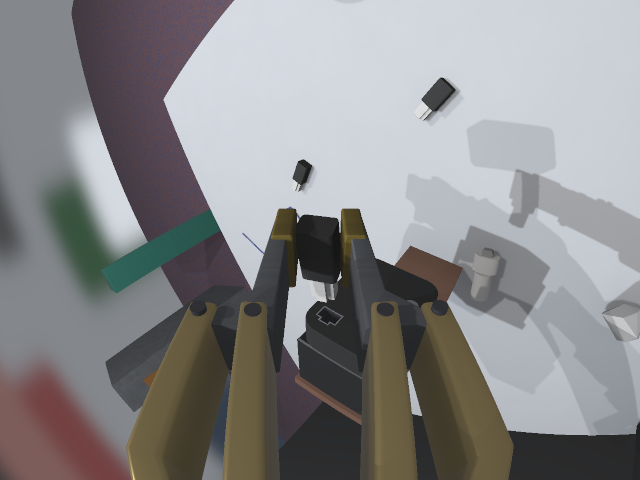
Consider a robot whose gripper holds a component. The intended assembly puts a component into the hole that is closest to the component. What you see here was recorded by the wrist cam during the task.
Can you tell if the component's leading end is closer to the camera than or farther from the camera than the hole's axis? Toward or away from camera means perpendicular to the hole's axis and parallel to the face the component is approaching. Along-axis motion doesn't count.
Closer

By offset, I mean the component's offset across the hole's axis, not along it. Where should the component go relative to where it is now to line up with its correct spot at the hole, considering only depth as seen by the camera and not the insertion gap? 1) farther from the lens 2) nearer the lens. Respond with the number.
1
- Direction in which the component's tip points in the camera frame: [0.09, 0.77, 0.64]
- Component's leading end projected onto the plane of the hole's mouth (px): (323, 323)
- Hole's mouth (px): (329, 315)

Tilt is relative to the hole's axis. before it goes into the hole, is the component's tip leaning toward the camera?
no

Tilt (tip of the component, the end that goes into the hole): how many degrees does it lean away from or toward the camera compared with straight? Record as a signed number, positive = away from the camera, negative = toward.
5°
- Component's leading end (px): (325, 293)

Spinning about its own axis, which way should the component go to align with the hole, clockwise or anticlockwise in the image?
It should go clockwise.

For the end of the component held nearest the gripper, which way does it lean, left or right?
left

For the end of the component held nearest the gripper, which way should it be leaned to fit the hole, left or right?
right
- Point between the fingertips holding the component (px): (318, 233)
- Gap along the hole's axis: 24 mm

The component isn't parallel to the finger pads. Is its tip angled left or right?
Right
